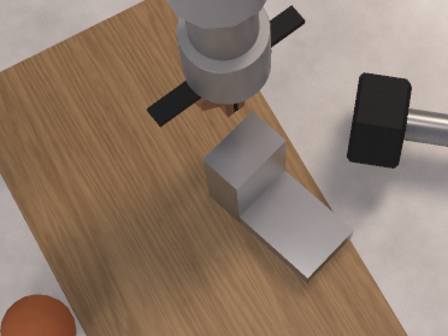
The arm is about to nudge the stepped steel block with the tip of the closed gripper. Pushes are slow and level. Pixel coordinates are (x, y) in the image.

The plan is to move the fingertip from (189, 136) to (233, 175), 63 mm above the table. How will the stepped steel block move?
It slides, and turns counterclockwise by about 10° (seen from above).
